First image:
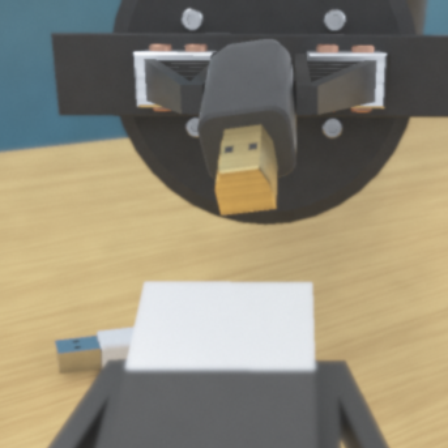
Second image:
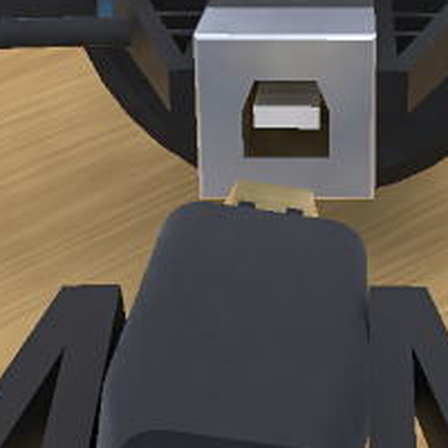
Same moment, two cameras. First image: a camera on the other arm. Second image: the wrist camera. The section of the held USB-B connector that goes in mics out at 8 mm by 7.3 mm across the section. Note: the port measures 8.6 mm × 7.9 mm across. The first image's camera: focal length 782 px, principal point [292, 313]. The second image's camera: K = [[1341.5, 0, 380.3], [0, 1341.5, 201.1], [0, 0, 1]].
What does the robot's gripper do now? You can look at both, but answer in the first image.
Twist the held USB-B connector 9° counterclockwise, as seen from its rear end. Then guide it straight in.
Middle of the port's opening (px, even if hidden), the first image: [232, 337]
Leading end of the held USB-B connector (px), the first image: [243, 191]
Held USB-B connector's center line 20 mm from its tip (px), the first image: [249, 122]
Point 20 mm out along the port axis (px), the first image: [241, 232]
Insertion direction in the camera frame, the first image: [0.00, 0.67, -0.74]
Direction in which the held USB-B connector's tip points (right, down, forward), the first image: [0.00, 0.67, -0.74]
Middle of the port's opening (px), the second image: [285, 119]
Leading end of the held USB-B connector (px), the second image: [268, 227]
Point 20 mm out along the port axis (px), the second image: [274, 187]
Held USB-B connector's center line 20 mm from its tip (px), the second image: [249, 341]
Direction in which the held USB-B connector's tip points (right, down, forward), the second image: [-0.02, -0.34, 0.94]
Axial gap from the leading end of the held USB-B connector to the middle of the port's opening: 29.7 mm
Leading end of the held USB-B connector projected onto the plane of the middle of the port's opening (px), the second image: [286, 119]
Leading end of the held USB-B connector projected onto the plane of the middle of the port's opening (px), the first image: [231, 337]
